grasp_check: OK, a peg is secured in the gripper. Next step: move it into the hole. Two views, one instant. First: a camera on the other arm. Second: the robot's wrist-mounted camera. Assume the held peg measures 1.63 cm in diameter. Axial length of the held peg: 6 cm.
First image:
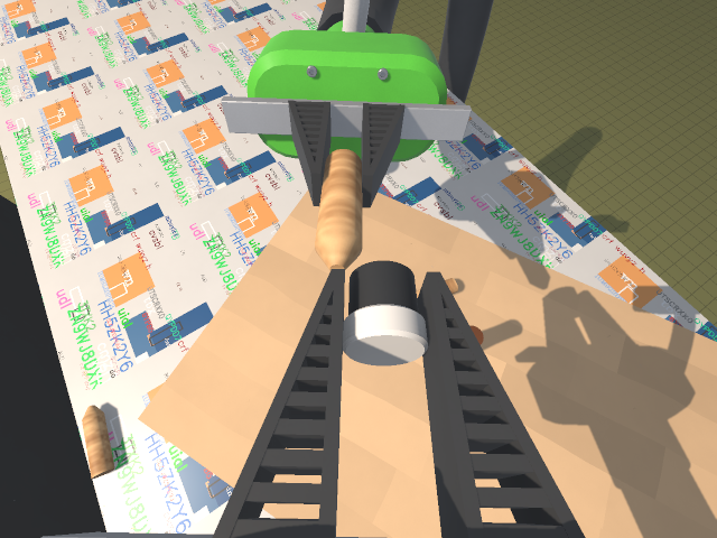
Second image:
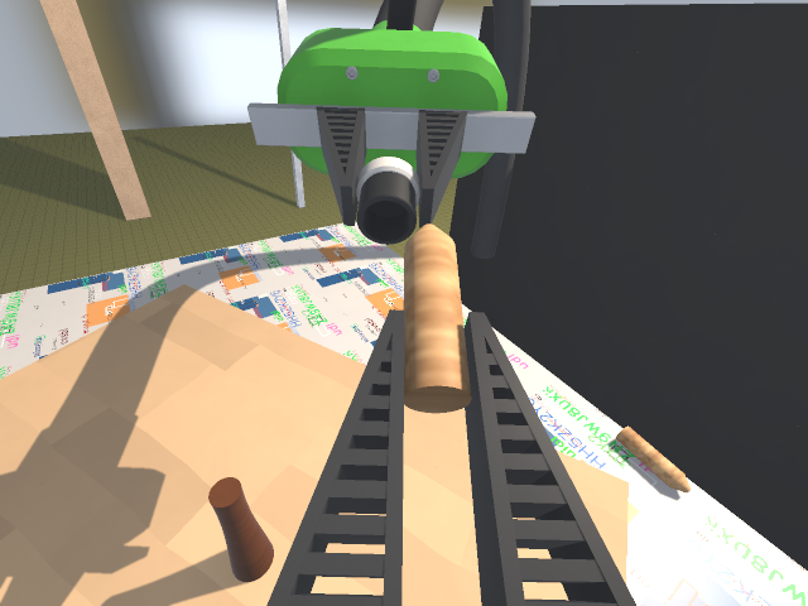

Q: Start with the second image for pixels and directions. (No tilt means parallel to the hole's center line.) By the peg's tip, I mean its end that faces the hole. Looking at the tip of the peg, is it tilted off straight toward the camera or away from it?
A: Toward
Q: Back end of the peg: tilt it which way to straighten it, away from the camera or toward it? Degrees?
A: Toward the camera, 4°
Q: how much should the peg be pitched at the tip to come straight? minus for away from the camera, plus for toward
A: -4°
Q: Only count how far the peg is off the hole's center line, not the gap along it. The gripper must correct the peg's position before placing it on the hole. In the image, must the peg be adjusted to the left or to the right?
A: To the left
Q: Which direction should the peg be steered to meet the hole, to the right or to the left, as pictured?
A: It should be steered to the left.
